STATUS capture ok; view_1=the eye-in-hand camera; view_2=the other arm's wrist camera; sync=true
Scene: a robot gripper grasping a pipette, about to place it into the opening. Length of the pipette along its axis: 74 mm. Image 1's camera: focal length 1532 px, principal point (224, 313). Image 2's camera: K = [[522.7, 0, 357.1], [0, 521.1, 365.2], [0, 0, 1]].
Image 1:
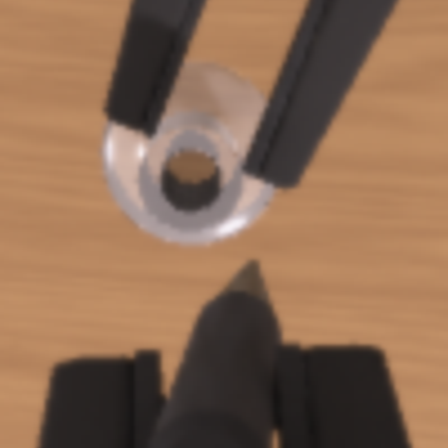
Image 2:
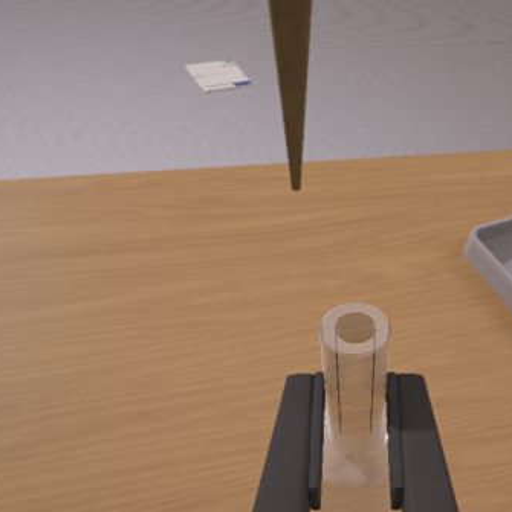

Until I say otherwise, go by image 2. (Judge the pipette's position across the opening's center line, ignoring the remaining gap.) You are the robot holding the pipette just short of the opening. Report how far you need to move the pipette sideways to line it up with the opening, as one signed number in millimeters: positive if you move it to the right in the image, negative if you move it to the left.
+8.0 mm
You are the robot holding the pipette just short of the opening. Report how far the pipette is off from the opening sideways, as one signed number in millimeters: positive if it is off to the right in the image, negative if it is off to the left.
-8.0 mm
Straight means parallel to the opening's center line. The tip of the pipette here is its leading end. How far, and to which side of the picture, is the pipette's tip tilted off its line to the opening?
4° to the left
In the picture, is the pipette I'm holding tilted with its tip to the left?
Yes
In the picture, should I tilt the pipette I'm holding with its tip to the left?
No
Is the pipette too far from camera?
Yes
